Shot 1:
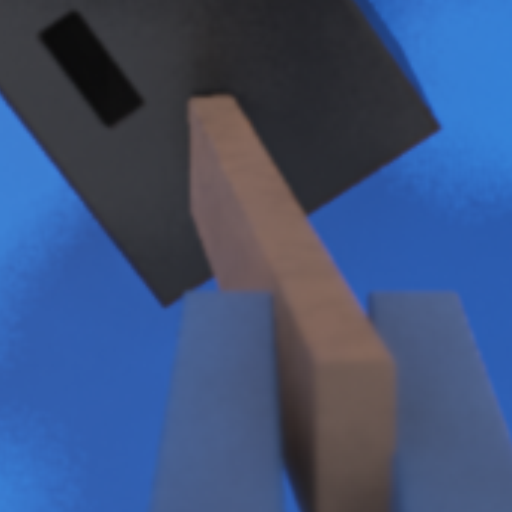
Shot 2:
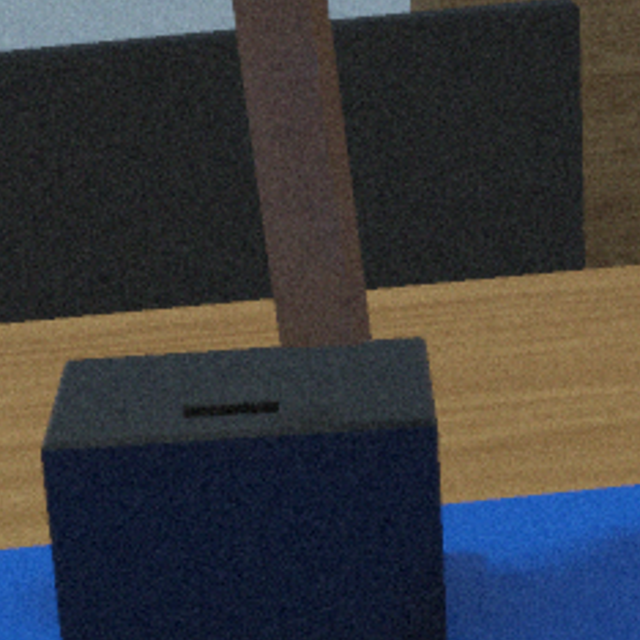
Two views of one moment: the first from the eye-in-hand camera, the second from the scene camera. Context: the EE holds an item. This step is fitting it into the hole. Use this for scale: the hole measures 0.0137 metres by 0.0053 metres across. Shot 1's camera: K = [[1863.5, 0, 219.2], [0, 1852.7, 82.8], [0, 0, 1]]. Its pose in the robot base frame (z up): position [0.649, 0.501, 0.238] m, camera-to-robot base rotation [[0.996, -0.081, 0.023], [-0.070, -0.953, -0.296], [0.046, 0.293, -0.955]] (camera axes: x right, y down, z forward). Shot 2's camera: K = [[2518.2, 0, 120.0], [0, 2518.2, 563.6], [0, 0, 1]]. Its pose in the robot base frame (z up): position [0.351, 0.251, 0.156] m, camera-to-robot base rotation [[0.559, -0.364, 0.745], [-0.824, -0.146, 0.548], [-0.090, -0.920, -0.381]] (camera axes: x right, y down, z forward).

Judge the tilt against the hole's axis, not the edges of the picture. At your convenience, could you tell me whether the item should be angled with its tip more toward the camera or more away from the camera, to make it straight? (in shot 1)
Toward

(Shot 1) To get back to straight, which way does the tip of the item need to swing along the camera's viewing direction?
Toward the camera

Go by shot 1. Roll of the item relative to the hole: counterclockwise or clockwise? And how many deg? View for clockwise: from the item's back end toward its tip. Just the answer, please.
clockwise, 34.2°

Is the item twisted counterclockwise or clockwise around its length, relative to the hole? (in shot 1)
clockwise

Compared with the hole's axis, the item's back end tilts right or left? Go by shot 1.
right

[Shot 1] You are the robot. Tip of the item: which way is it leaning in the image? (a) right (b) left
b

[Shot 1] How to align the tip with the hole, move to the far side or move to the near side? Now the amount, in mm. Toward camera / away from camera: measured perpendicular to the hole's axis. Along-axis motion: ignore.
near side, 8.3 mm

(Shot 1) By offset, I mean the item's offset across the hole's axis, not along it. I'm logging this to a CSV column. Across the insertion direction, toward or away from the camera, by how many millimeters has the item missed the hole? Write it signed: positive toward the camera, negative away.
-8.3

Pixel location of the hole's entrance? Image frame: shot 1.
(91, 71)

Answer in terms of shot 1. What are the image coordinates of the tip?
(212, 156)

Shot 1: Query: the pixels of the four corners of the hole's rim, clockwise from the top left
(36, 36), (74, 10), (145, 105), (107, 130)

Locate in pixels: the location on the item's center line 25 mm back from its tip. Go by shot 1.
(237, 209)

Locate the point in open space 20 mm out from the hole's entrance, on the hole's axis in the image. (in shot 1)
(87, 126)

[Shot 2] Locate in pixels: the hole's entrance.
(231, 408)

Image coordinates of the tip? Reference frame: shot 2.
(325, 342)

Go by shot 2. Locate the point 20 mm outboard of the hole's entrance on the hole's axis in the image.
(220, 275)

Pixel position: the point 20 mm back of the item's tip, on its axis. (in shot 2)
(307, 206)

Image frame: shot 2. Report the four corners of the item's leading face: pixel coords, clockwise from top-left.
(278, 346), (298, 338), (373, 338), (354, 346)

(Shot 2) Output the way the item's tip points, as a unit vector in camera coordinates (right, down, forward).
[0.15, 0.95, 0.26]

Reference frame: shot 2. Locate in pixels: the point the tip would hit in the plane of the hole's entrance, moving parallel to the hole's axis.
(328, 387)

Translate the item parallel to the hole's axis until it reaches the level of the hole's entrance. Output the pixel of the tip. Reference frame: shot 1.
(210, 136)

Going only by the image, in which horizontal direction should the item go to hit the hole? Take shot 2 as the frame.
Leftward

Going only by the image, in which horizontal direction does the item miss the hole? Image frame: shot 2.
Rightward
